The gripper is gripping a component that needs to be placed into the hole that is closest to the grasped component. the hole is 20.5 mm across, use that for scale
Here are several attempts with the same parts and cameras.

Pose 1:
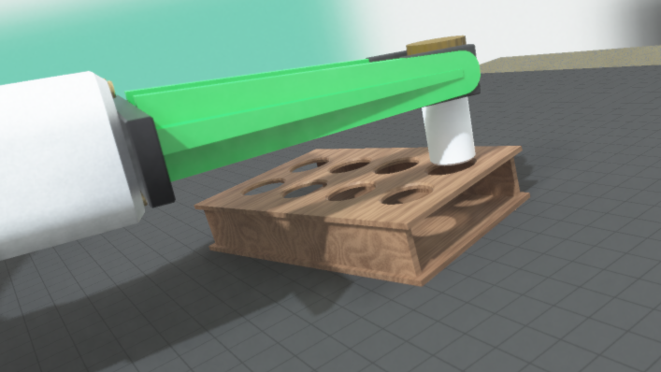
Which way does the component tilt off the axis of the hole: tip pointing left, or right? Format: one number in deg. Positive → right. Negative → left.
-3
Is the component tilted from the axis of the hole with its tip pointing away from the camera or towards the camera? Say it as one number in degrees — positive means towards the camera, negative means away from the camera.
1
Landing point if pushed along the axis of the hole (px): (454, 164)

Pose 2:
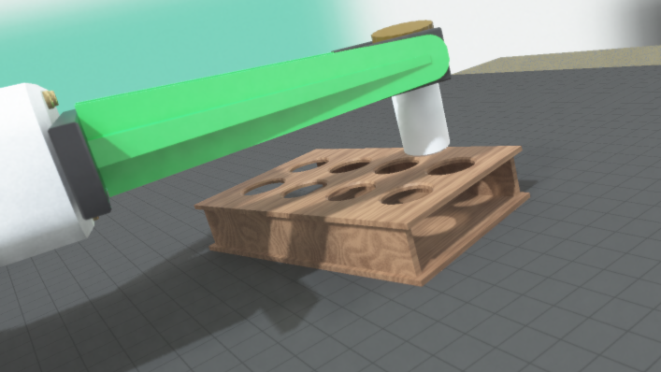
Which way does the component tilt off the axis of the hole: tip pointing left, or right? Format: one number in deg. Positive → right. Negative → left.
-1
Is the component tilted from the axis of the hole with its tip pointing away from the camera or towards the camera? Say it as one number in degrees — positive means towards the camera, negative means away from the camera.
-6
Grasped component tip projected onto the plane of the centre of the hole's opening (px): (432, 171)

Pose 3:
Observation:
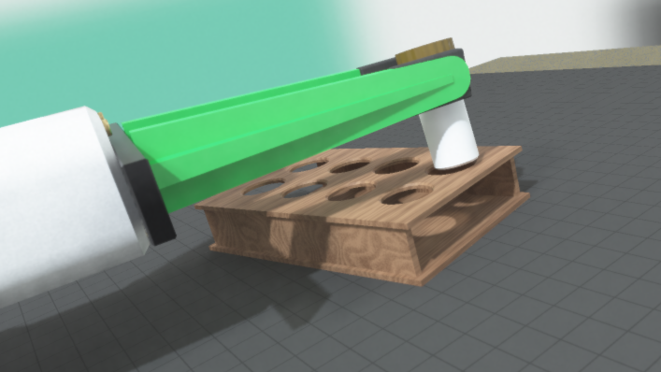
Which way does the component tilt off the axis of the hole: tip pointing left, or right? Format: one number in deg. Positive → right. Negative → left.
4
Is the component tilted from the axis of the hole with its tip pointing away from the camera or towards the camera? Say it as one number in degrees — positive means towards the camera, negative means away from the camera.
7
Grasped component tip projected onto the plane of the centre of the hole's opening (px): (458, 166)

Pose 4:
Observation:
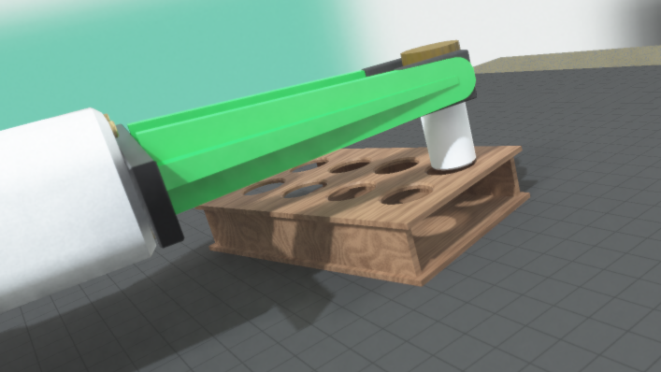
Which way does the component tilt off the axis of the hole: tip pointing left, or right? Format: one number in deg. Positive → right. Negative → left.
0
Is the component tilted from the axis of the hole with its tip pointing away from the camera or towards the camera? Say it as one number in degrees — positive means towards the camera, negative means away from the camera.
0
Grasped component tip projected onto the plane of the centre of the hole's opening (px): (454, 163)
